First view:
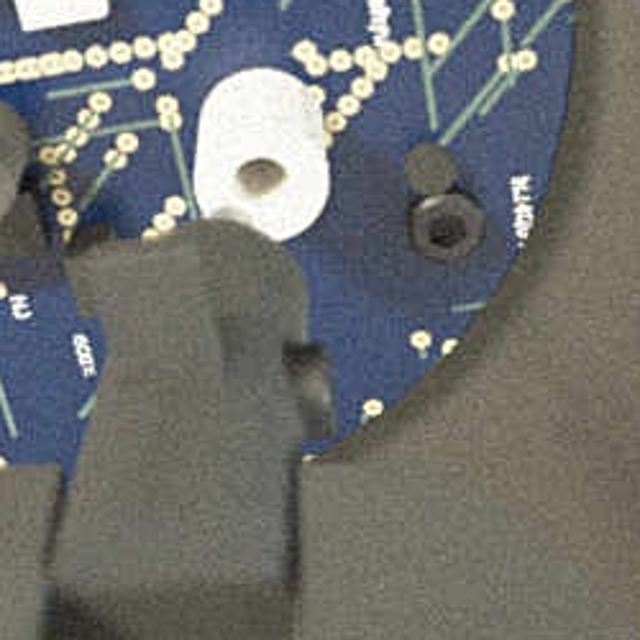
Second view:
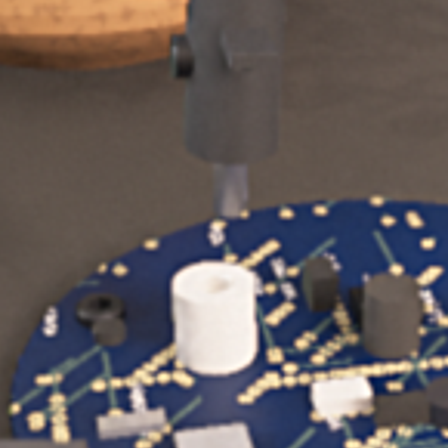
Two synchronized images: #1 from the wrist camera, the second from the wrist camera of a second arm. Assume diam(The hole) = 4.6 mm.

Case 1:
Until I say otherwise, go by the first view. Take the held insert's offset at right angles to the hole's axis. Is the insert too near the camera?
Yes
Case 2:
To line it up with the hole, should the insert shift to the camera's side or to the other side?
the other side
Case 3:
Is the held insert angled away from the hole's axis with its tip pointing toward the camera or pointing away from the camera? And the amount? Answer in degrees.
Away, 2 degrees
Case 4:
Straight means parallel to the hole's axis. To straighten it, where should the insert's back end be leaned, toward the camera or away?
It should be leaned away from the camera.
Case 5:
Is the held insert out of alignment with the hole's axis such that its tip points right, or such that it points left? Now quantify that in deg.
Right, 3 degrees
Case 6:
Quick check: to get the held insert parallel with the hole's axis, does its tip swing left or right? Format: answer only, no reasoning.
Left
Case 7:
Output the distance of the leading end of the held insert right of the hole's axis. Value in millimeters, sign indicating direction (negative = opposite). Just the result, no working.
-2.3
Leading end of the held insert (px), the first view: (227, 230)
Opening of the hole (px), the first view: (261, 183)
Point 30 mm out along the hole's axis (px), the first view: (256, 424)
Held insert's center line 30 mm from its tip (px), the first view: (184, 510)
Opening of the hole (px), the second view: (214, 283)
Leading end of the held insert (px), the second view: (229, 209)
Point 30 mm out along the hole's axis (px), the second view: (209, 66)
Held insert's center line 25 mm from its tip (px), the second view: (235, 21)
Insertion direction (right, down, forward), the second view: [-0.02, 0.91, 0.42]
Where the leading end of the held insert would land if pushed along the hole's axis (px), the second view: (230, 294)
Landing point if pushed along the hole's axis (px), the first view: (232, 151)
